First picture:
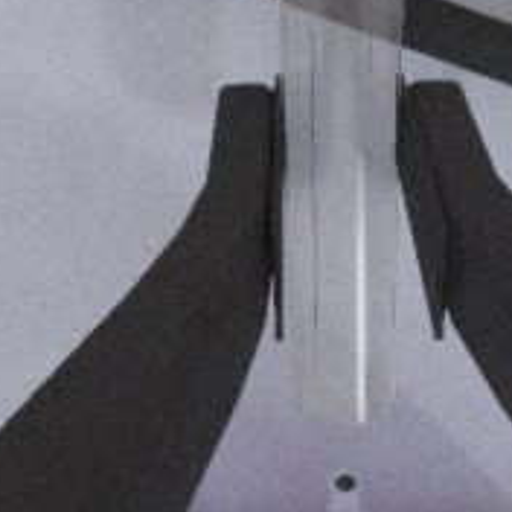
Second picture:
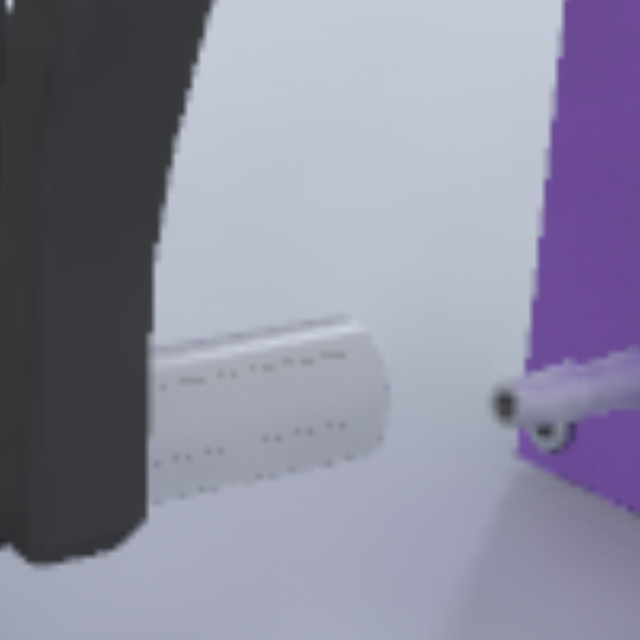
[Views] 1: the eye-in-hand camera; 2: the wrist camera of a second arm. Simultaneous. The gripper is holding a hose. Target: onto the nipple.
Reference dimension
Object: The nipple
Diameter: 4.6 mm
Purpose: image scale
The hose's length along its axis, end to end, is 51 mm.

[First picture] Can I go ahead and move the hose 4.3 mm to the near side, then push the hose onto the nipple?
No. That move goes the wrong way. Shift the hose 4.3 mm to the far side. Then push it straight on.
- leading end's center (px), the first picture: (341, 389)
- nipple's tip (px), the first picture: (345, 482)
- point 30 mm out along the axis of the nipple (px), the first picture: (344, 240)
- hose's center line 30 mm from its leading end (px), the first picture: (340, 109)
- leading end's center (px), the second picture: (347, 387)
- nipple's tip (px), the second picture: (505, 406)
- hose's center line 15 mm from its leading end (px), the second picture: (169, 422)
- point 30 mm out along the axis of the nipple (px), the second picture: (174, 476)
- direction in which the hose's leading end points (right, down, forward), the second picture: [0.83, -0.20, 0.52]
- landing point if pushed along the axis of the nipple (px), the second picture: (516, 354)
